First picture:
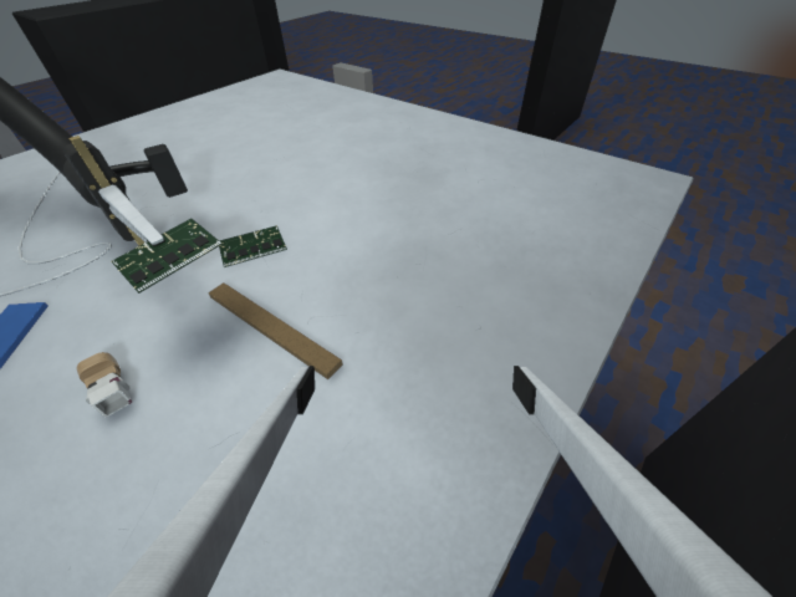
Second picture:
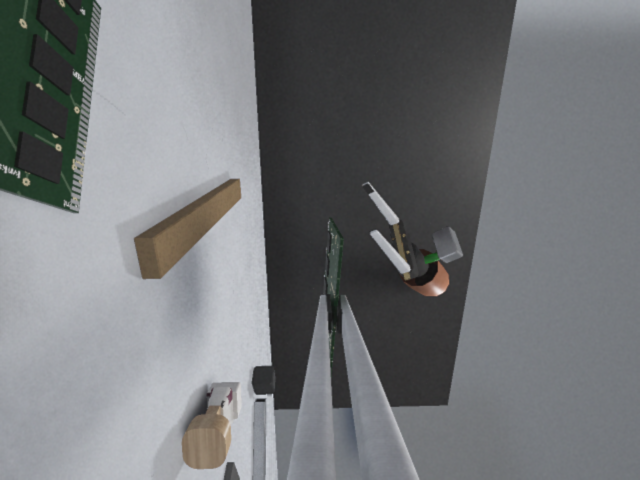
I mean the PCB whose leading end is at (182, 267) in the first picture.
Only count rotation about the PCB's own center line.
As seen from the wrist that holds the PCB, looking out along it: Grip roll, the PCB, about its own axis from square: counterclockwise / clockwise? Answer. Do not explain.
Clockwise

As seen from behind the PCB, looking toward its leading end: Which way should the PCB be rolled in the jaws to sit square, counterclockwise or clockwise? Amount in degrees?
4 deg counterclockwise

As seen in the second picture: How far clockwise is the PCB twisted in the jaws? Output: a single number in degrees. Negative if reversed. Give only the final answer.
4

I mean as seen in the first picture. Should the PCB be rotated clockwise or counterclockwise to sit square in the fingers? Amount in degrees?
4 deg clockwise
